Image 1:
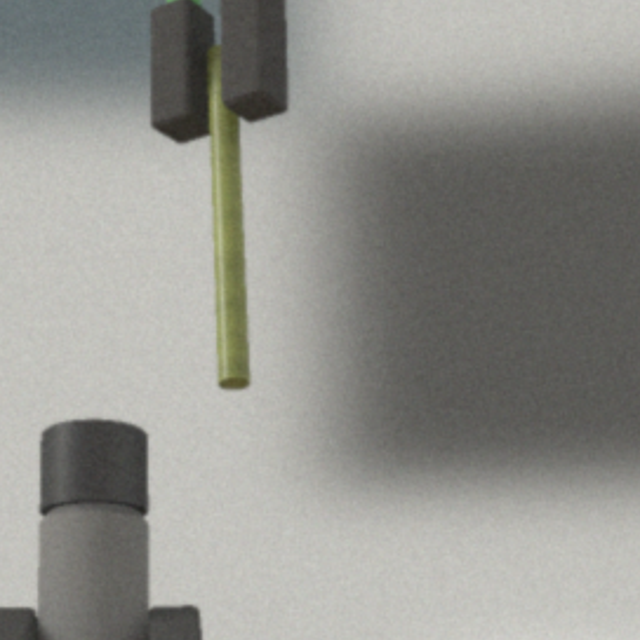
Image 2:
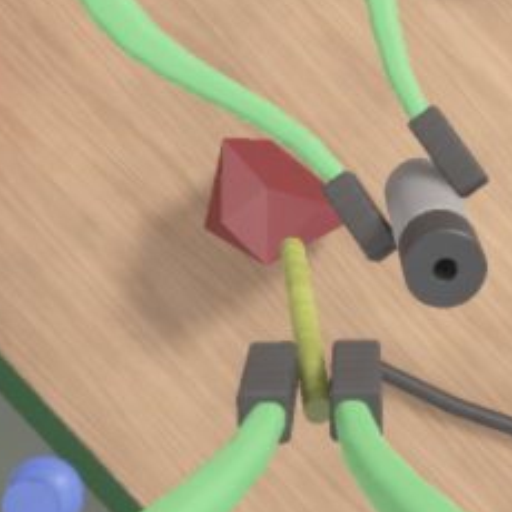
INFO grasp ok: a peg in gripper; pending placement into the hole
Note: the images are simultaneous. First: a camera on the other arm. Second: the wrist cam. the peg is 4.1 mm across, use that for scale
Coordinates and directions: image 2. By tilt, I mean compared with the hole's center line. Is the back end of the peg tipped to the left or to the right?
right
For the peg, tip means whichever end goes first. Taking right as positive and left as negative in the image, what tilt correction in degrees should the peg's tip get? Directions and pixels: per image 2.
3°
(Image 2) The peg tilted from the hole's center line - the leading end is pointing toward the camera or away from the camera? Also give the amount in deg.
Toward, 5°
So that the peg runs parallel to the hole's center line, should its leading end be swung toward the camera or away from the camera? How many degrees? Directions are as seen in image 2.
Away, 5°
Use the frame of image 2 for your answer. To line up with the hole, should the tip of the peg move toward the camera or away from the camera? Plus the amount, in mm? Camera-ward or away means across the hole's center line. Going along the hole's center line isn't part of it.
Away, 9.1 mm
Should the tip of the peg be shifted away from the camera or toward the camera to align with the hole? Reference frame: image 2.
Away
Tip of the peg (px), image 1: (234, 384)
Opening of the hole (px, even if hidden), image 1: (94, 433)
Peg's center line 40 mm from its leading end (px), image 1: (224, 117)
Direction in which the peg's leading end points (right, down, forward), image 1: [0.02, 0.93, -0.37]
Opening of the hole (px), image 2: (445, 270)
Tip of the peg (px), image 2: (292, 248)
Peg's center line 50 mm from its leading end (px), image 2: (318, 408)
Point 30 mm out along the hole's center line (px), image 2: (470, 343)
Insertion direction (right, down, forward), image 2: [-0.10, -0.32, 0.94]
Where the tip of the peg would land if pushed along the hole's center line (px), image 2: (292, 247)
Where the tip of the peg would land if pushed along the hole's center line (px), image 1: (234, 386)
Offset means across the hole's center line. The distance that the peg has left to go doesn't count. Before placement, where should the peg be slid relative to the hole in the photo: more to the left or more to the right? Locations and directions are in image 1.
It should be slid more to the left.
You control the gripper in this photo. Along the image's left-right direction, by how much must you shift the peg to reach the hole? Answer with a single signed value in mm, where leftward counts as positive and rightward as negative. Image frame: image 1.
+18.4 mm
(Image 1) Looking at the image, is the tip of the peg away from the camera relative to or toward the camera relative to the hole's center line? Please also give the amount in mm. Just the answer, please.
Toward, 20.0 mm
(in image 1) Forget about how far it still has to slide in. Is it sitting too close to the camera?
Yes
